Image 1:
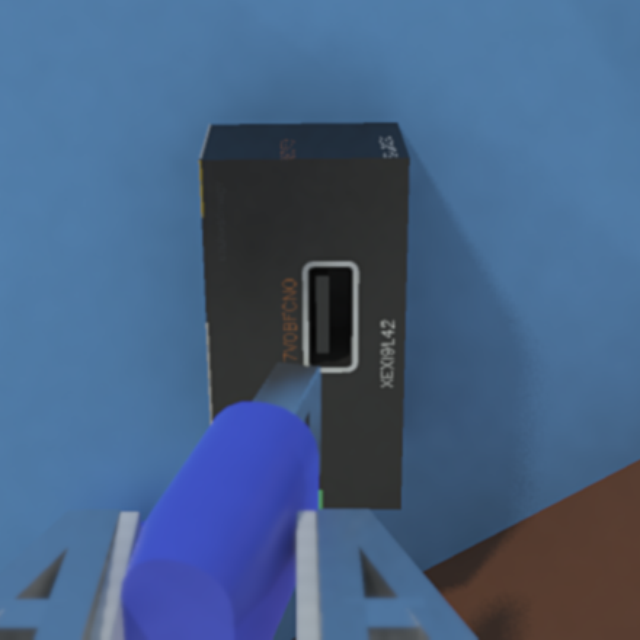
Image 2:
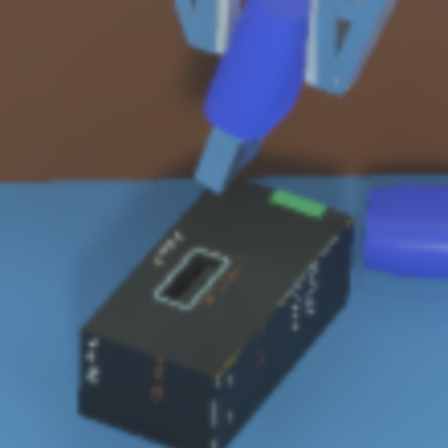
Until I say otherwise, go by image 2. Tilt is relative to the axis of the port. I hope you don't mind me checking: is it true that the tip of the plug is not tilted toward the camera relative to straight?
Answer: Yes
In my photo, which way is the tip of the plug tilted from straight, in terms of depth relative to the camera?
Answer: Away from the camera
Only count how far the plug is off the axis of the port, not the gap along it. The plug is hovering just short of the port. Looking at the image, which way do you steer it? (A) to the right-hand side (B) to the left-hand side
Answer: B
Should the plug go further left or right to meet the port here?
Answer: left
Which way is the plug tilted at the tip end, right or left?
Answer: Left
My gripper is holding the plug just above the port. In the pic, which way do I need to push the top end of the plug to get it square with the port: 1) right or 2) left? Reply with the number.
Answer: 2
